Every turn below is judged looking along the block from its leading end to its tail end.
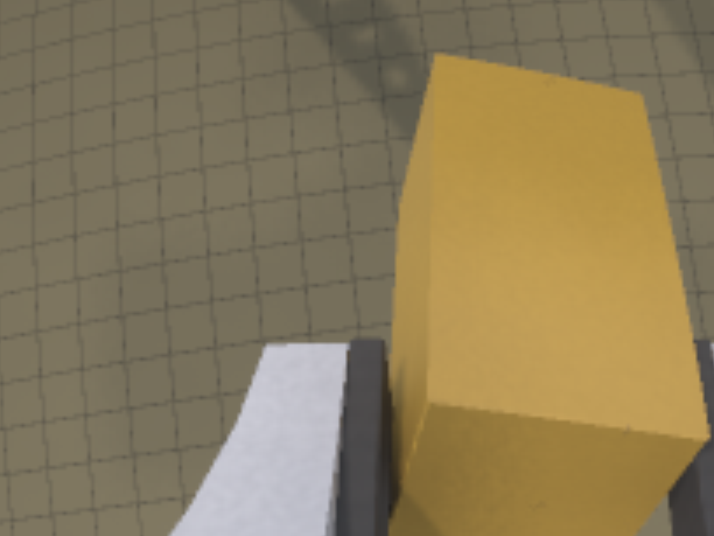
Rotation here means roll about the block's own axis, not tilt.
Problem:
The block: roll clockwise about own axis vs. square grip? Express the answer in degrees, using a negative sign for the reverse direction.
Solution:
-13

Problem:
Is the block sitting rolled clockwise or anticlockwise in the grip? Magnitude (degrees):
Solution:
anticlockwise, 13 deg
